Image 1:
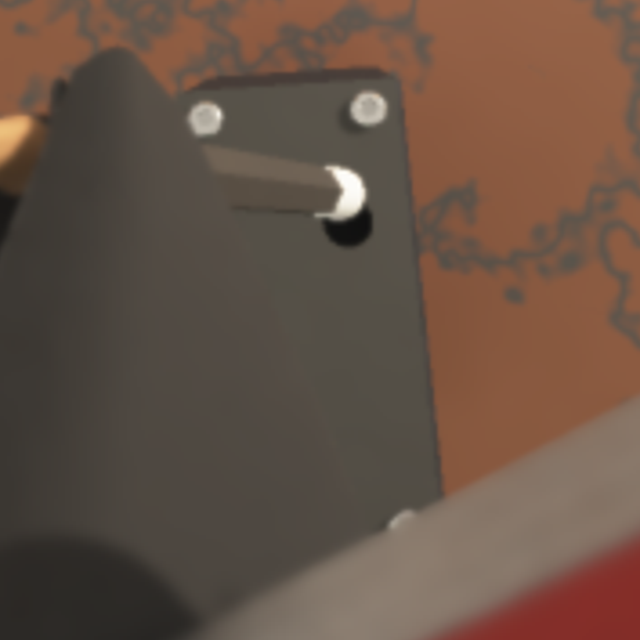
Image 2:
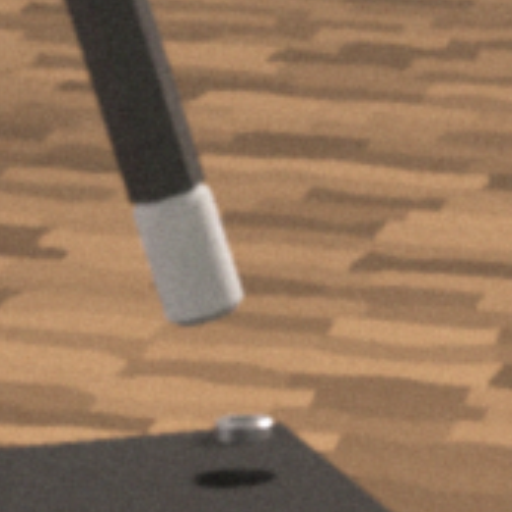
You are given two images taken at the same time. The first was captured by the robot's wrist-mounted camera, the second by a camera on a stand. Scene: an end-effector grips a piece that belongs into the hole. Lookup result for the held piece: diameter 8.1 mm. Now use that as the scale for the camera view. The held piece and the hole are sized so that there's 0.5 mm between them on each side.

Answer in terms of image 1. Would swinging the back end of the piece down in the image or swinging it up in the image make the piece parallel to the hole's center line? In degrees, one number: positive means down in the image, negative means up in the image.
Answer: -1.3
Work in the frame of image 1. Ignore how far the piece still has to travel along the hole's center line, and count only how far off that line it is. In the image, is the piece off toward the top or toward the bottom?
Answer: Top
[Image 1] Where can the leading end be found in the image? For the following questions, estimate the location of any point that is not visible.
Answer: (341, 193)
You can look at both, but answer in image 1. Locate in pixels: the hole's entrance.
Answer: (347, 222)
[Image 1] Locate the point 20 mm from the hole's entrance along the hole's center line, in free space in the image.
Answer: (349, 217)
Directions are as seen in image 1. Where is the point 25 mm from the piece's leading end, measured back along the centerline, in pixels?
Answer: (300, 188)
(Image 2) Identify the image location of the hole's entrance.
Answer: (232, 478)
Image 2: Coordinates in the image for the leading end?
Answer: (207, 315)
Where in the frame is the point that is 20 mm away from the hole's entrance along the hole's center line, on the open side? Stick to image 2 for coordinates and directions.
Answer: (223, 283)
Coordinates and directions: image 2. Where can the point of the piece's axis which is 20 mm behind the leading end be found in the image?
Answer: (148, 130)
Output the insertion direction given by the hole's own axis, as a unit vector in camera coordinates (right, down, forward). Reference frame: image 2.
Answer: [0.04, 0.98, 0.19]
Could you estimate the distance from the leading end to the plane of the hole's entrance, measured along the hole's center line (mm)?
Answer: 16 mm
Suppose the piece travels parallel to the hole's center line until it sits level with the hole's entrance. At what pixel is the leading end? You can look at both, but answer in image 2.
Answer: (214, 471)
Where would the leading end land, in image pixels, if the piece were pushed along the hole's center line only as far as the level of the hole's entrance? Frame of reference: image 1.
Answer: (340, 199)
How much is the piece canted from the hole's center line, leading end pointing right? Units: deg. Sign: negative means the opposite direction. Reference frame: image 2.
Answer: +14.4
